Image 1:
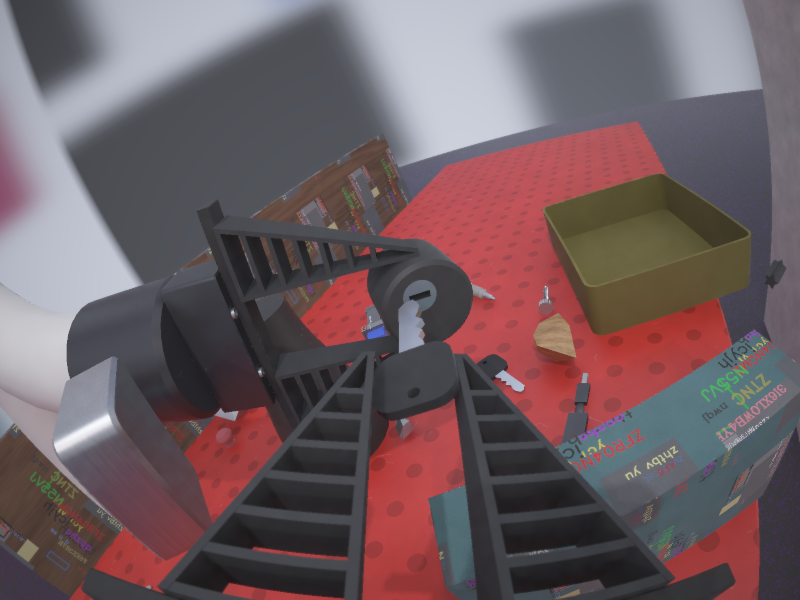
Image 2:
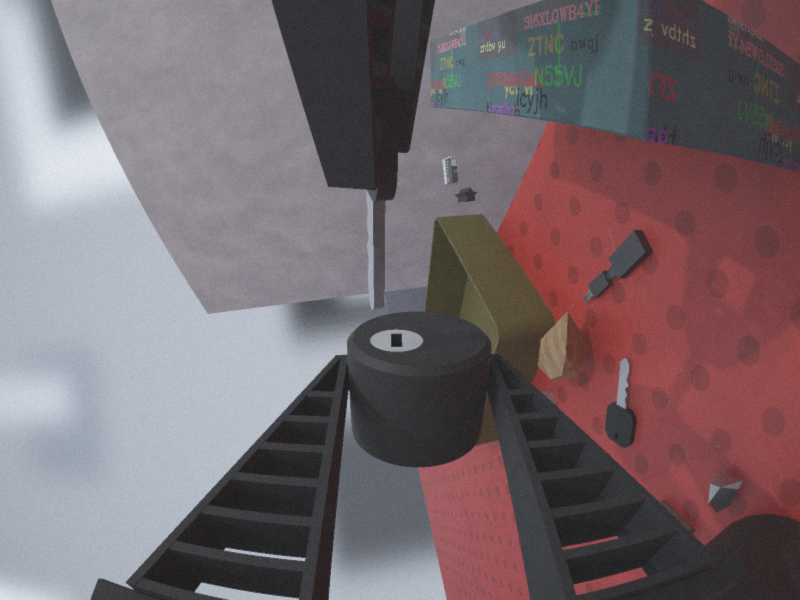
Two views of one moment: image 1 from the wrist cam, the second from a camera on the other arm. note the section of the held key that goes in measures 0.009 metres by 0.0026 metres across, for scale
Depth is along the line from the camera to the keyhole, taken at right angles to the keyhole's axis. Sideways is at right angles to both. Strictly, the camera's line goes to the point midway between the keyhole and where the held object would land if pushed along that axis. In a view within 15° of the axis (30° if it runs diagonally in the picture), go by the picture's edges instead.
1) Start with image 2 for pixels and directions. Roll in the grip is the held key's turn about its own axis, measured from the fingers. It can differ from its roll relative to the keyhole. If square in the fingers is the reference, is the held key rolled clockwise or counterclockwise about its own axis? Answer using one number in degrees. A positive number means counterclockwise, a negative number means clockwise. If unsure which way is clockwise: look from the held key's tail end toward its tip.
+26

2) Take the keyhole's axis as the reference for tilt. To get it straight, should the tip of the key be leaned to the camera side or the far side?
Lean it 16° to the camera side.

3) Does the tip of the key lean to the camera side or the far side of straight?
It leans to the far side, by 16°.

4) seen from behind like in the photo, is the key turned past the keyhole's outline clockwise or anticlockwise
anticlockwise

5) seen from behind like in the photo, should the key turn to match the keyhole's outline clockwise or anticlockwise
clockwise

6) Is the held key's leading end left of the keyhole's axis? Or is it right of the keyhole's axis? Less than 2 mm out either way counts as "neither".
left

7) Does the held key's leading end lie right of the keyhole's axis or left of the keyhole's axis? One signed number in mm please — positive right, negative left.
-6

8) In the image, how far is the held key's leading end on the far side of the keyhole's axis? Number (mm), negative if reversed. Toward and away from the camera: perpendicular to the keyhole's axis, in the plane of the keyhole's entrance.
-7

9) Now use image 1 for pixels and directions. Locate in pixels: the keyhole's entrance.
[420, 296]

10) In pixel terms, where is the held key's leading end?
[410, 303]

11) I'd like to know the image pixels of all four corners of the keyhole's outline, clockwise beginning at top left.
[408, 296], [429, 289], [430, 296], [410, 302]

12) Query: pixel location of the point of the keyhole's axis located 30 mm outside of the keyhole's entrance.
[446, 330]

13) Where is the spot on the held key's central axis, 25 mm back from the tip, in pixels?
[412, 341]

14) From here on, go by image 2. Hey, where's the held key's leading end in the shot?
[376, 306]

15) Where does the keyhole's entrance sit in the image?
[396, 340]

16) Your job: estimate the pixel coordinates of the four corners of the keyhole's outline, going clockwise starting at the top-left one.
[391, 333], [401, 333], [402, 347], [391, 347]

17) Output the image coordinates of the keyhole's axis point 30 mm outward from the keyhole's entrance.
[397, 234]

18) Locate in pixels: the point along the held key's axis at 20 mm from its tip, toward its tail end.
[375, 235]

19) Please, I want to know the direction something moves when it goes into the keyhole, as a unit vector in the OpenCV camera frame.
[0.00, 0.95, 0.32]

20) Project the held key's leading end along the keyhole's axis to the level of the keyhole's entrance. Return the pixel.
[376, 351]

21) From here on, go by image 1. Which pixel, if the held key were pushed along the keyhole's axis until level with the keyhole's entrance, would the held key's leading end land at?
[401, 290]
